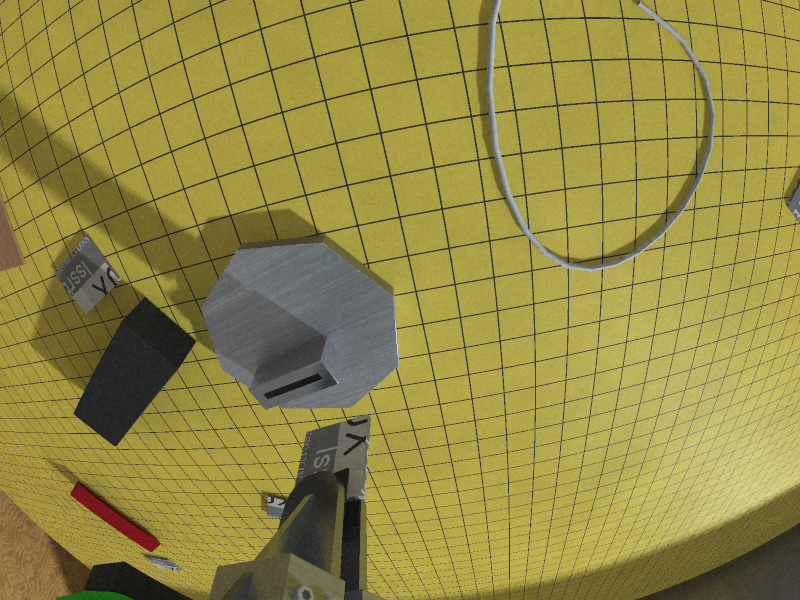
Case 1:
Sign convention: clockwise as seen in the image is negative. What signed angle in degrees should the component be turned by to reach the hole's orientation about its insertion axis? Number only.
2

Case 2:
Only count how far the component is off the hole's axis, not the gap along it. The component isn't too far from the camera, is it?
Yes, it is.

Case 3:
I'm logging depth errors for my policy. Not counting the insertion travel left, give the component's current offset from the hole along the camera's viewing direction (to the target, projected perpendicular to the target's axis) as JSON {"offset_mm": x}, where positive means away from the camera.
{"offset_mm": 1.5}

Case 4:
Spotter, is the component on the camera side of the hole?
No

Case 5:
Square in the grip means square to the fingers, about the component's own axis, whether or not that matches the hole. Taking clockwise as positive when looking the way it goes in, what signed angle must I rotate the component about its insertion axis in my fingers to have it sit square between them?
-10°

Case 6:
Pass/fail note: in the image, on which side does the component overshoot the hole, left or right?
Right

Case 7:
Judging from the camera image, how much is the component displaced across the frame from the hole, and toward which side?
18.5 mm toward the right

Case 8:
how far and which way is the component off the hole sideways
18.5 mm right
